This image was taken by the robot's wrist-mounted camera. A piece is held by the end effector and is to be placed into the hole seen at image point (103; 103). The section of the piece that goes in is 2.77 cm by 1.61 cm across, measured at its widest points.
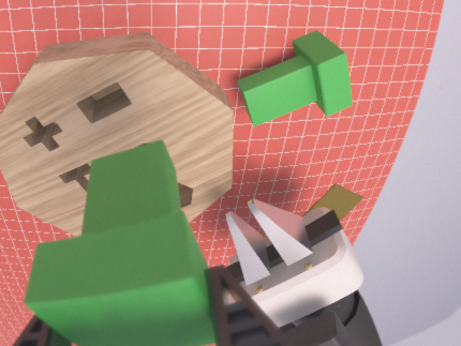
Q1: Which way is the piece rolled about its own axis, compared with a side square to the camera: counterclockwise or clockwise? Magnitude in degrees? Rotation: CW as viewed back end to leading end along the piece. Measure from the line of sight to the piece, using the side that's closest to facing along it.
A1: 21° counterclockwise

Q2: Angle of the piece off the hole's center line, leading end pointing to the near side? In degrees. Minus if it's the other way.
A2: 0

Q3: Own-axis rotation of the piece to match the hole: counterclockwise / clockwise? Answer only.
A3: counterclockwise

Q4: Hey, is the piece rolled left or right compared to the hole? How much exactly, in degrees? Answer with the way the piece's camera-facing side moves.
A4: 9° right

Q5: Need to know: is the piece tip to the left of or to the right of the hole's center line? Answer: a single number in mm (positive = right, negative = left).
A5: 15.4

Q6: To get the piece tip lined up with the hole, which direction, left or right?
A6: left

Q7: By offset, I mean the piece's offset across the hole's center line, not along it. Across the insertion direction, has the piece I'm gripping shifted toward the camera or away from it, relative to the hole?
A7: It has shifted toward the camera.
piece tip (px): (133, 166)
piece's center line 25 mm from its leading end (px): (134, 216)
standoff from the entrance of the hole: 76.6 mm
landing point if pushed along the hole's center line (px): (133, 74)
